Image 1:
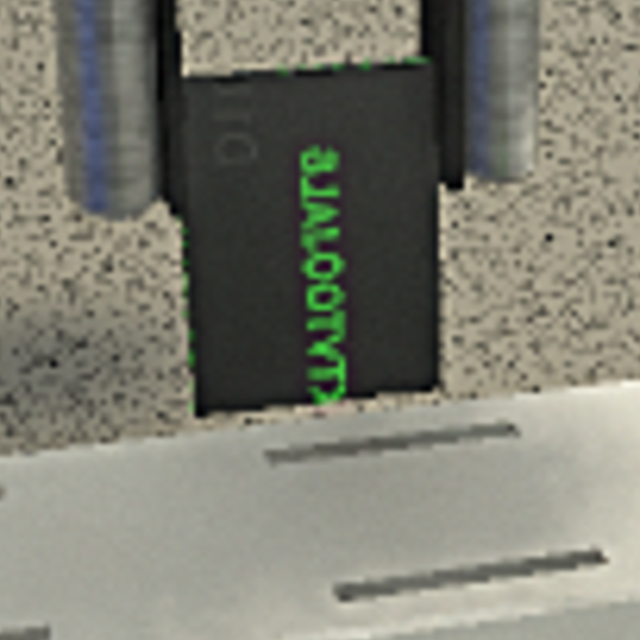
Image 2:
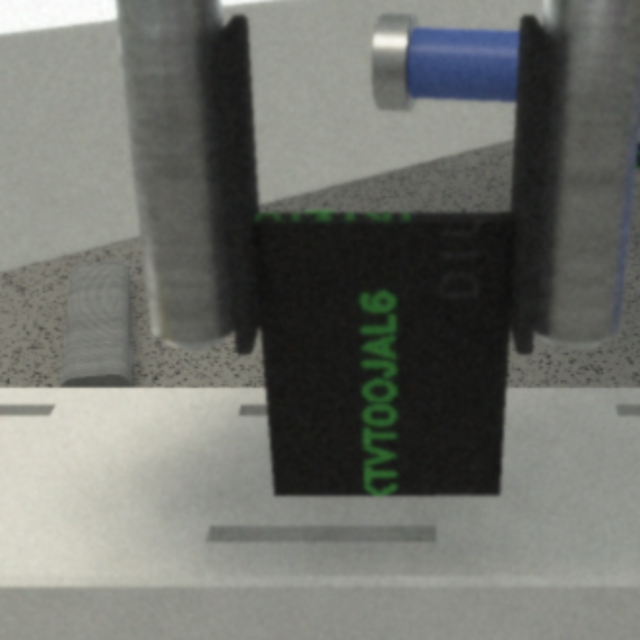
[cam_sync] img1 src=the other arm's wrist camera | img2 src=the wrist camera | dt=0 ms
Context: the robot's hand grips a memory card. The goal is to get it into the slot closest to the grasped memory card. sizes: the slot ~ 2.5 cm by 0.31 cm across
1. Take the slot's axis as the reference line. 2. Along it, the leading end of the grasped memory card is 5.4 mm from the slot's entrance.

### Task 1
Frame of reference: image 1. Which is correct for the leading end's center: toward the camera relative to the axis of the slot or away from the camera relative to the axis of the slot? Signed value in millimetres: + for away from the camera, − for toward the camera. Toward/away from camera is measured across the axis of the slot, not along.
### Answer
-2

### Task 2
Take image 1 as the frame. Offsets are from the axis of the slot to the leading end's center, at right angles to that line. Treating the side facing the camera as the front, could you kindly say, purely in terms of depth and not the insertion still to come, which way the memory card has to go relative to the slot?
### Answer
Toward the back

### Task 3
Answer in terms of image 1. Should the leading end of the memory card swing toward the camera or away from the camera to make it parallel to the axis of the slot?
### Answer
Away

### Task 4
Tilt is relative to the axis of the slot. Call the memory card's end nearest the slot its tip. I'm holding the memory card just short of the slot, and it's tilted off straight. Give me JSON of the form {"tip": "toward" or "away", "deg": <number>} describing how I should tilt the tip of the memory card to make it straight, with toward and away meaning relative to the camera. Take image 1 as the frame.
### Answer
{"tip": "away", "deg": 5}

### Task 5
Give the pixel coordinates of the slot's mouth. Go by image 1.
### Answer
(392,442)

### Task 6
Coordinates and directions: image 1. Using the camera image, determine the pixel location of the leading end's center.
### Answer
(319,401)

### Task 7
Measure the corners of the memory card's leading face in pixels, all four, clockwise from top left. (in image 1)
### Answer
(192,411), (438,383), (444,390), (196,419)

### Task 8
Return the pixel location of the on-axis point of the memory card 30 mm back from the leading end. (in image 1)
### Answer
(305,89)

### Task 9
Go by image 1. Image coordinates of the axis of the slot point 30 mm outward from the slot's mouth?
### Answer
(388,148)

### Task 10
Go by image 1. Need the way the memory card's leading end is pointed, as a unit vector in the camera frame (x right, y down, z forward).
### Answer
[-0.01, 0.92, 0.39]

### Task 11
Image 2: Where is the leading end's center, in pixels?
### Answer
(387,491)

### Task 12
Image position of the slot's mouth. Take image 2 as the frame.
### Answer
(321,534)

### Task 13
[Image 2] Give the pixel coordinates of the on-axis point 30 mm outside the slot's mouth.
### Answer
(312,278)

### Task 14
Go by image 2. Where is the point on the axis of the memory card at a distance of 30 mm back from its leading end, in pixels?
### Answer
(384,236)

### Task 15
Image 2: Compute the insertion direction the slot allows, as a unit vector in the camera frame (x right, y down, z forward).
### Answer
[0.00, 0.89, 0.45]

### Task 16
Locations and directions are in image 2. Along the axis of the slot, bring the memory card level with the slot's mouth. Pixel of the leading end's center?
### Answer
(387,533)

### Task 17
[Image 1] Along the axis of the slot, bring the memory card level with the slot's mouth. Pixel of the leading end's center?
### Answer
(320,452)
